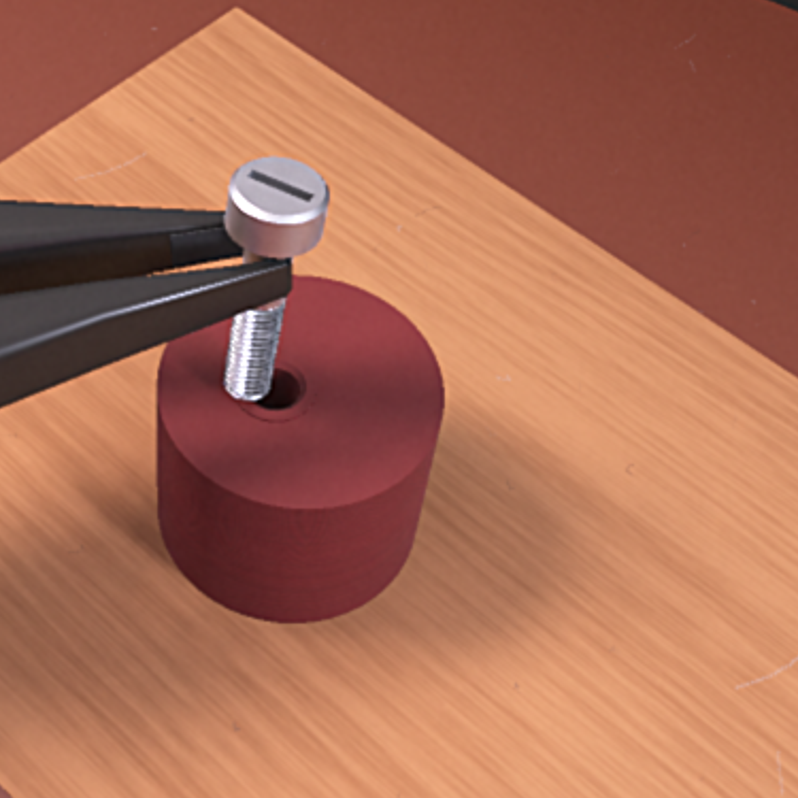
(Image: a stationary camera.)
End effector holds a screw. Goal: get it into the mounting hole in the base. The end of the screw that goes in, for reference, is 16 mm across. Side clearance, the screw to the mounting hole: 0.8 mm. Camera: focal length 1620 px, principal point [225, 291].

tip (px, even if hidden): [246, 384]
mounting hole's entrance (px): [274, 385]
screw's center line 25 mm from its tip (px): [255, 332]
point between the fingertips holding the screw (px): [284, 253]
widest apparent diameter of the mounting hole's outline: 52 px
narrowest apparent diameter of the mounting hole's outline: 41 px
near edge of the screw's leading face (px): [245, 399]
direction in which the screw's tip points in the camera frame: [-0.11, 0.72, 0.69]
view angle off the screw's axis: 43°
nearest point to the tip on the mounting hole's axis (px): [275, 379]
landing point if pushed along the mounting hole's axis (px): [246, 389]
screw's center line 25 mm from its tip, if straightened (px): [249, 338]
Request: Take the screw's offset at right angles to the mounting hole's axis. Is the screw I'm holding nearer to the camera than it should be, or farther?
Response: It's nearer than it should be.
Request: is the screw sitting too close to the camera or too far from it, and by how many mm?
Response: too close to the camera, 3 mm
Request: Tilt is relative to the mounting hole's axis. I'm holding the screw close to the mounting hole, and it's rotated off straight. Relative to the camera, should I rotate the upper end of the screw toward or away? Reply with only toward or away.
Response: toward
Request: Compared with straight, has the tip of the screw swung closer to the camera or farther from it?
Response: closer
